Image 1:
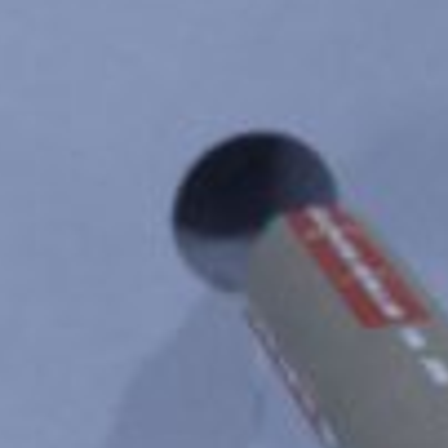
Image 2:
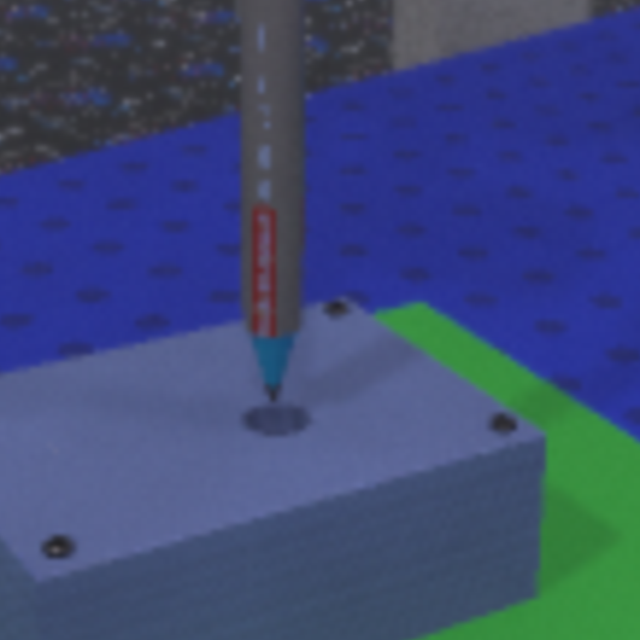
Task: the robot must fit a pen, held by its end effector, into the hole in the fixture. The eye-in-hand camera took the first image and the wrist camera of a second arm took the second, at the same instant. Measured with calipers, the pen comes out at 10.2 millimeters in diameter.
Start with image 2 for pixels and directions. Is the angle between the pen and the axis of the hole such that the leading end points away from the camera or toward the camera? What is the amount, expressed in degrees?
0°
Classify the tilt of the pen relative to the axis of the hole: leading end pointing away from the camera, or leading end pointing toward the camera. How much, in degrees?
0°
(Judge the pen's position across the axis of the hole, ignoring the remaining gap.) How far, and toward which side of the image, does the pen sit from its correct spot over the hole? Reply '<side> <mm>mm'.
left 0.8mm
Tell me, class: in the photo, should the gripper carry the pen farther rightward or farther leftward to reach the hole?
It should carry it farther rightward.
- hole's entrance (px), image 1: (255, 214)
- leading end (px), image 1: (274, 222)
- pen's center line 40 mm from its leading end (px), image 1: (414, 420)
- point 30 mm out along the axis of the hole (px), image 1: (346, 355)
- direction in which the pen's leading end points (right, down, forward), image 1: [-0.08, -0.43, 0.90]
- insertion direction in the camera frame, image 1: [-0.07, -0.44, 0.89]
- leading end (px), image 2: (273, 400)
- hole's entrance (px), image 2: (277, 419)
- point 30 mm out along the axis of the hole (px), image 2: (278, 258)
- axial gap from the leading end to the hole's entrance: 3.8 mm
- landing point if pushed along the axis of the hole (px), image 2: (273, 420)
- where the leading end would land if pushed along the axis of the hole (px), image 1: (264, 206)
